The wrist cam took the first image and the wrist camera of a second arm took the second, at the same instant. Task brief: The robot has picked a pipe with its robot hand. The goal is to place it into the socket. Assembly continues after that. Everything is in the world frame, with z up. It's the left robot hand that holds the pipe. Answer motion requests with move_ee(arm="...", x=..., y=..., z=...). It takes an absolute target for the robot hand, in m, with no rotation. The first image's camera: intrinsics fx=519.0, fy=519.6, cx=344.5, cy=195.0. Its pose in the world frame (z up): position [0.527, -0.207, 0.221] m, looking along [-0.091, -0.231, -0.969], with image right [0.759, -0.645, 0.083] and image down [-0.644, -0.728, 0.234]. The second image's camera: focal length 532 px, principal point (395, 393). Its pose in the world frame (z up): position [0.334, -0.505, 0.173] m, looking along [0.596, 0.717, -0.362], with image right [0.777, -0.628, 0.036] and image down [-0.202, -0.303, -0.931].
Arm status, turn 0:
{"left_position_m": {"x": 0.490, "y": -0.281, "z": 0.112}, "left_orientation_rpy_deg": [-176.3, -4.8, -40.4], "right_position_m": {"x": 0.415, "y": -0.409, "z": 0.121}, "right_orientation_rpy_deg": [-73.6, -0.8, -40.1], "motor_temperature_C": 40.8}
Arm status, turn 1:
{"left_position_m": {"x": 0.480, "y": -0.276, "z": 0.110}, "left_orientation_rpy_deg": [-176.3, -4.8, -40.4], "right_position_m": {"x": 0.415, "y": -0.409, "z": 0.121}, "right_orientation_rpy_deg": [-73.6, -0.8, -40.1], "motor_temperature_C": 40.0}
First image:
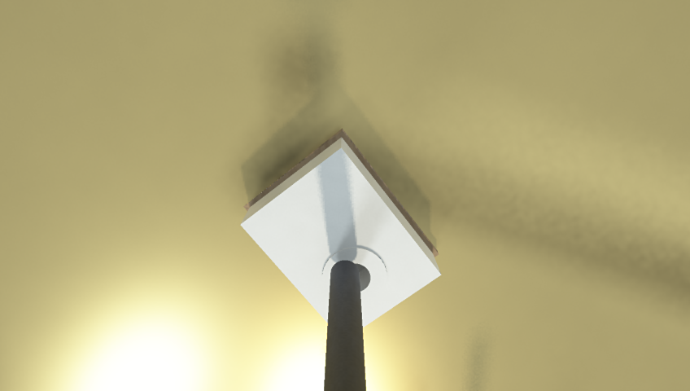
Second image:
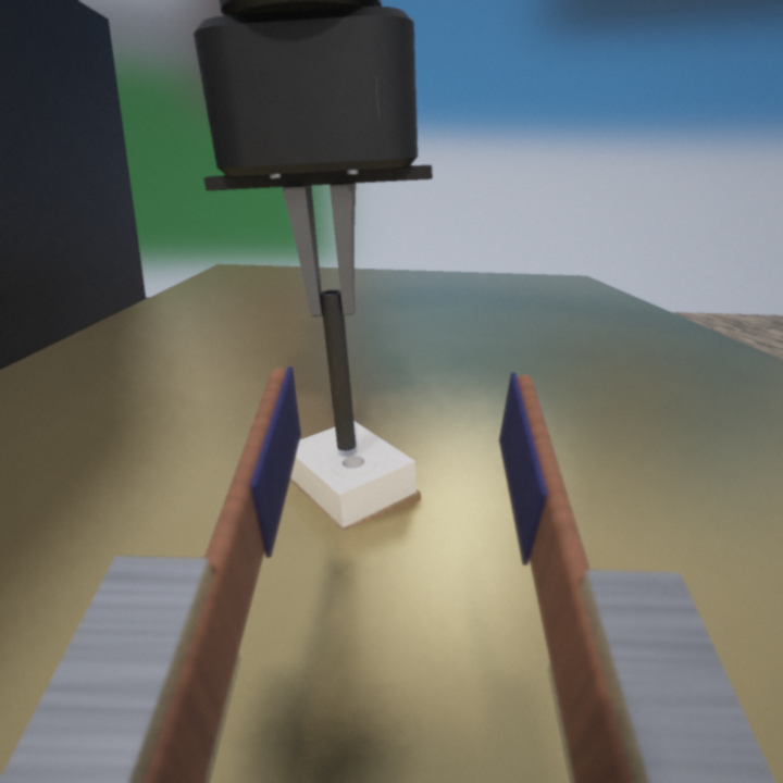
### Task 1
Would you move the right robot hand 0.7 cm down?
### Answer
move_ee(arm="right", x=0.415, y=-0.409, z=0.114)

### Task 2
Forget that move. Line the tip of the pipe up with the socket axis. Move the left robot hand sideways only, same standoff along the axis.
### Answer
move_ee(arm="left", x=0.479, y=-0.283, z=0.110)

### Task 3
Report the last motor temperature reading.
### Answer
40.0 C
